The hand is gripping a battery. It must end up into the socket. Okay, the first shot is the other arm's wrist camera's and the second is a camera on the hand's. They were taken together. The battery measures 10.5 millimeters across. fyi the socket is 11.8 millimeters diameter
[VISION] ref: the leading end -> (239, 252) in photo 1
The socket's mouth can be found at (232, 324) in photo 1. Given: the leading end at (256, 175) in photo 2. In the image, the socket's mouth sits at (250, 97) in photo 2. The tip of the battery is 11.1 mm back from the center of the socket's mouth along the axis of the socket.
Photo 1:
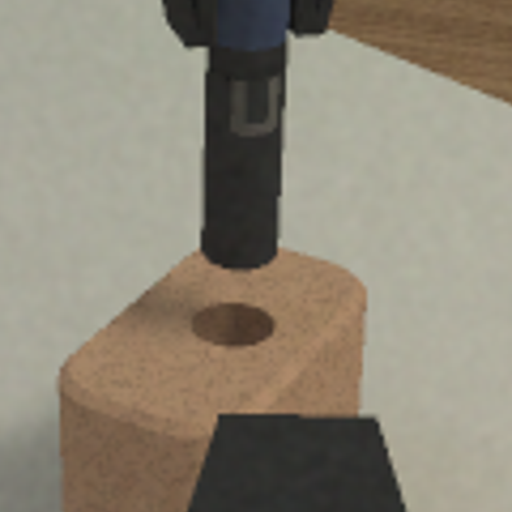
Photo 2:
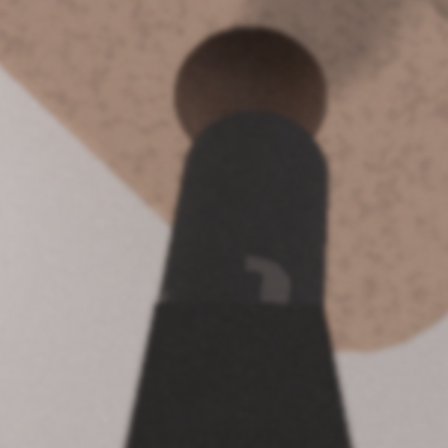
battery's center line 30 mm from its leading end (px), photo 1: (246, 53)
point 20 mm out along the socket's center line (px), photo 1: (236, 197)
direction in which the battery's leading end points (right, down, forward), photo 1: [-0.04, 0.89, 0.46]
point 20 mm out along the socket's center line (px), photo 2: (243, 225)
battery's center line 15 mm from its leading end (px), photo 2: (243, 283)
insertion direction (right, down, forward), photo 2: [0.04, -0.26, 0.96]
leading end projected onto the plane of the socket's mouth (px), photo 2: (259, 108)
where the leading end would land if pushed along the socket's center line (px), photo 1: (237, 321)
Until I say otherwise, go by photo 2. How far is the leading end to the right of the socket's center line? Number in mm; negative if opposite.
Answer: 0.7
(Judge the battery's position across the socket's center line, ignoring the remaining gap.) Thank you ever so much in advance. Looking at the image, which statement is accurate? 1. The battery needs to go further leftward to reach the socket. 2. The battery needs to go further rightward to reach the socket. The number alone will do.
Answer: 1
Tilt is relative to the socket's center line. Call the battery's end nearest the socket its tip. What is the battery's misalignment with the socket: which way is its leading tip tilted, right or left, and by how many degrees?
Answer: Right, 2 degrees
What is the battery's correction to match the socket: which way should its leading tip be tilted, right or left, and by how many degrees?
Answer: Left, 2 degrees
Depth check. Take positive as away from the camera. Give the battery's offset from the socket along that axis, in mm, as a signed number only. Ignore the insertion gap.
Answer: +0.9
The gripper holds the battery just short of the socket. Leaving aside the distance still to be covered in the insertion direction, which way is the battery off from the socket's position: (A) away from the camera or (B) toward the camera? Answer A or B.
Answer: A
